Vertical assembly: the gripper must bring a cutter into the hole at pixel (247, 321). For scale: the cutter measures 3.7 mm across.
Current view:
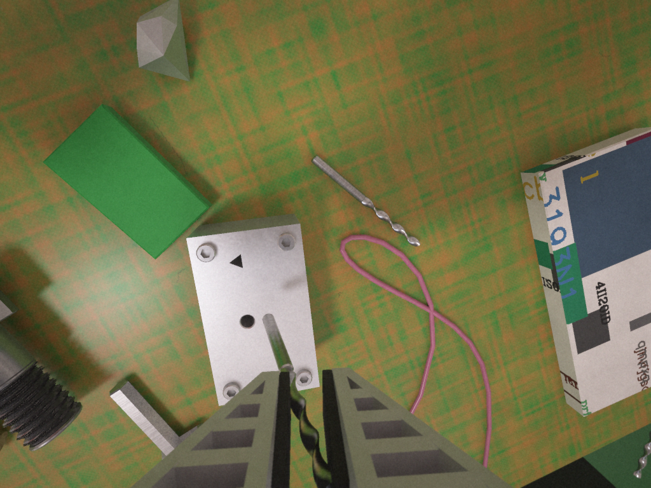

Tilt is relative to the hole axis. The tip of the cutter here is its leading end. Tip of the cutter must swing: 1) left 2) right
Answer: 2
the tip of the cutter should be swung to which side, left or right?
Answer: right
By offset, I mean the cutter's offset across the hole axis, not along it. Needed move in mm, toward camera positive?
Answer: -7.7 mm
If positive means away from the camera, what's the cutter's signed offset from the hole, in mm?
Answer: -7.7 mm
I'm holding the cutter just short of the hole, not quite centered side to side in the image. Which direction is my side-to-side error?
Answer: Rightward.
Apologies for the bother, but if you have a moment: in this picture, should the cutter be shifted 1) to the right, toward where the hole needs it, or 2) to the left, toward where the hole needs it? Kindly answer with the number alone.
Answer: 2
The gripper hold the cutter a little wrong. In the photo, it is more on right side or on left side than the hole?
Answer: Right side
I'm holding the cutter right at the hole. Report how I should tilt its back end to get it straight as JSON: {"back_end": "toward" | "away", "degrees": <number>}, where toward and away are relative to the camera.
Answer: {"back_end": "toward", "degrees": 6}
